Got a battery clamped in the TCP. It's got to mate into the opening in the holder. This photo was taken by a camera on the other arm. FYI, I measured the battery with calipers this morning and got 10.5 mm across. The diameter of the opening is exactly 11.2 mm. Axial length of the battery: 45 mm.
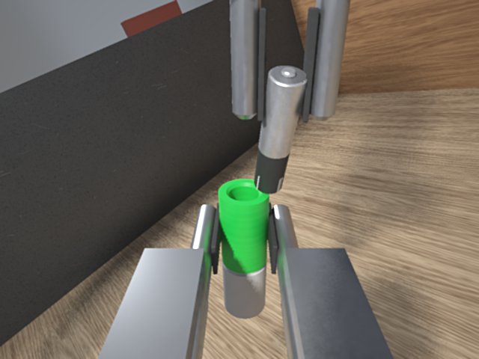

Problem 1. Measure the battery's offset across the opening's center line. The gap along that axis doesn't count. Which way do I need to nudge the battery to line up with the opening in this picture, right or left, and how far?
Left, 8.7 mm
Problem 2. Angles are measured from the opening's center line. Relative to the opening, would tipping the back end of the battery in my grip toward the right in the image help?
No
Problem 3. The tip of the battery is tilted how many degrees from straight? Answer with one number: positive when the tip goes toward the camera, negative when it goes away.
-19°
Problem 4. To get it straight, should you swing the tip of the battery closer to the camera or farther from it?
closer
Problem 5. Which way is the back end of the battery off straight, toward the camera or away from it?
Toward the camera, by 19°.
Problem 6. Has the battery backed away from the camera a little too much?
Yes
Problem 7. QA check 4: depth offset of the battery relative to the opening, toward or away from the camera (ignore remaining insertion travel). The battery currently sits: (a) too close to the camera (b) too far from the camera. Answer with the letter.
b
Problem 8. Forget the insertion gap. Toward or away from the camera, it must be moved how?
Toward the camera
